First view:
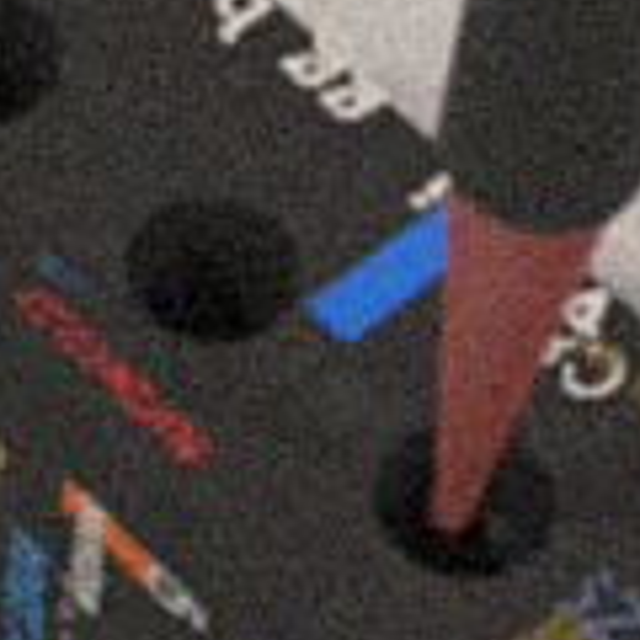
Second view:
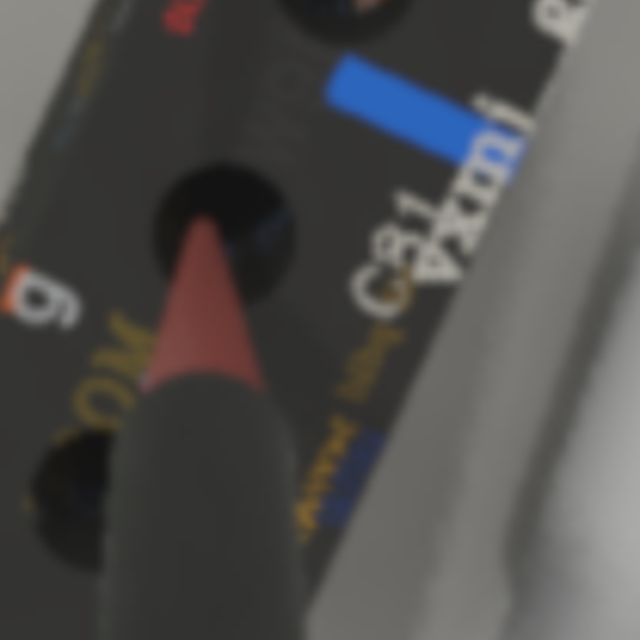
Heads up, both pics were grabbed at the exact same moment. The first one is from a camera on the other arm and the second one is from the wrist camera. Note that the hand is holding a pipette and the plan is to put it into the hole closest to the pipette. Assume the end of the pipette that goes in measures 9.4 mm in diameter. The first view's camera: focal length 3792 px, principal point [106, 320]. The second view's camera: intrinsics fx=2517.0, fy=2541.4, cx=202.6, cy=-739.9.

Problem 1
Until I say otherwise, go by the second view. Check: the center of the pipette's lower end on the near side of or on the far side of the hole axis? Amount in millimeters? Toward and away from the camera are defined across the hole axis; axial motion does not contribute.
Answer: 0 mm
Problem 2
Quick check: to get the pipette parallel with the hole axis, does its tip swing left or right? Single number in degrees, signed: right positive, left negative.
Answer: 0
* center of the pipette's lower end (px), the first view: [450, 516]
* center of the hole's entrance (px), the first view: [465, 499]
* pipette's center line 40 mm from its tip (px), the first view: [553, 103]
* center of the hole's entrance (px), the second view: [223, 236]
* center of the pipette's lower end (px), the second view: [203, 232]
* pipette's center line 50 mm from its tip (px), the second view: [203, 577]
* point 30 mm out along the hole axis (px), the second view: [227, 418]
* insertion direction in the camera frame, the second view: [0.00, 0.00, 1.00]
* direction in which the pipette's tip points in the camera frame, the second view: [0.00, 0.00, 1.00]
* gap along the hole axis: 0 mm
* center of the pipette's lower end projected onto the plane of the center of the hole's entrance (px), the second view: [203, 231]
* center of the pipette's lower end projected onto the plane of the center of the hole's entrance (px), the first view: [450, 517]
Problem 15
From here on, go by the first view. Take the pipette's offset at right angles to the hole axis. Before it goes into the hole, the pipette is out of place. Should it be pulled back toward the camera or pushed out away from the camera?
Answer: Pushed out
